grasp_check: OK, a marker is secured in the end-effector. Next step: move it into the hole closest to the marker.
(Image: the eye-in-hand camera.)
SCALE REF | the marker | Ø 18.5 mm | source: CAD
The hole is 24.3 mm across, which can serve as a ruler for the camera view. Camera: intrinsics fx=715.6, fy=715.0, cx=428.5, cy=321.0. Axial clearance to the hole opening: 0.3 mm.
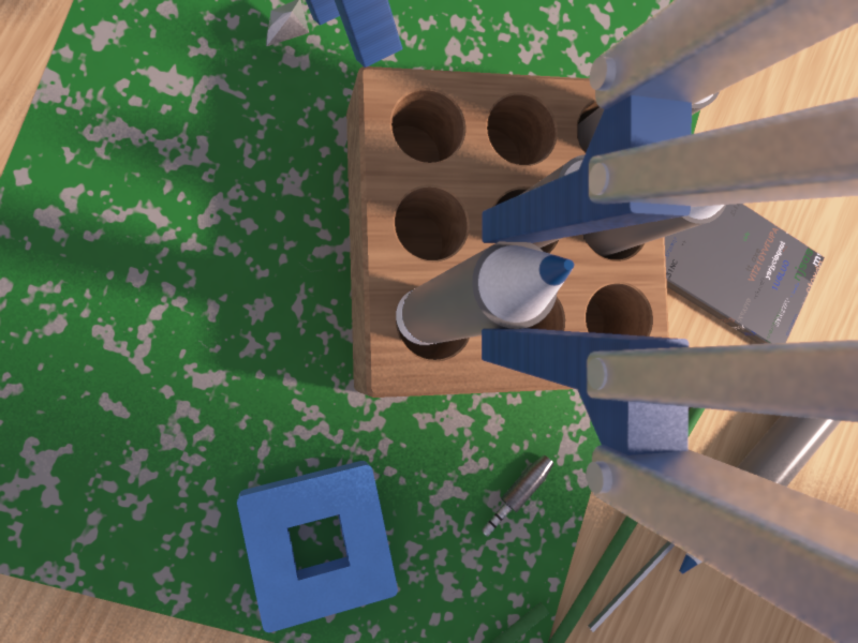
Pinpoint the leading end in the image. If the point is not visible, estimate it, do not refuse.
(423, 316)
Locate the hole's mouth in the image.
(434, 322)
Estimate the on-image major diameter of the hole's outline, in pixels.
75 px
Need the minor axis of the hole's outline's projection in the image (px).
72 px
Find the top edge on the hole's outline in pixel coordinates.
(434, 285)
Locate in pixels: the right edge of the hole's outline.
(470, 322)
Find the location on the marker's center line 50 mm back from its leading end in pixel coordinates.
(465, 301)
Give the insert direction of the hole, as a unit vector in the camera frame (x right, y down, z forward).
[-0.21, 0.06, 0.98]
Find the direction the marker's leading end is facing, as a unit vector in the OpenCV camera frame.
[-0.22, 0.07, 0.97]
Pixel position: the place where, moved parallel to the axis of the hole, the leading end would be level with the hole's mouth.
(423, 316)
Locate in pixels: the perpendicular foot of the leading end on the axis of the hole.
(435, 322)
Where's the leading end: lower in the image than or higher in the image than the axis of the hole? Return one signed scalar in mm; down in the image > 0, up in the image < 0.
-1.9
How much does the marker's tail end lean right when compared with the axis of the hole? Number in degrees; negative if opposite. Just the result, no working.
1
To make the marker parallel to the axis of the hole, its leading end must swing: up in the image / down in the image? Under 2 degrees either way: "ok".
ok
